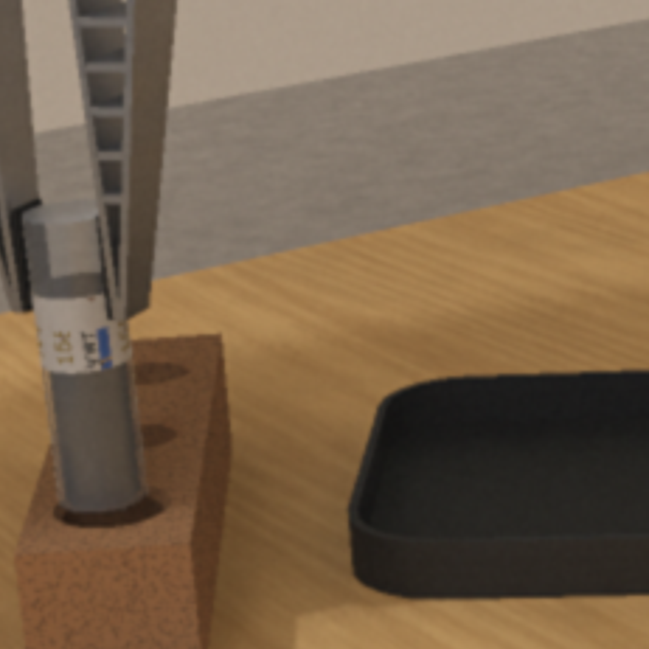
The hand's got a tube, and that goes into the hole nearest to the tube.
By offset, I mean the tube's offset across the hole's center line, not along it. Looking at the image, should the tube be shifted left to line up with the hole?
No
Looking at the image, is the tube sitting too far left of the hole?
Yes
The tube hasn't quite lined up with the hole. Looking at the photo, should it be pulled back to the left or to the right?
It should be pulled back to the right.
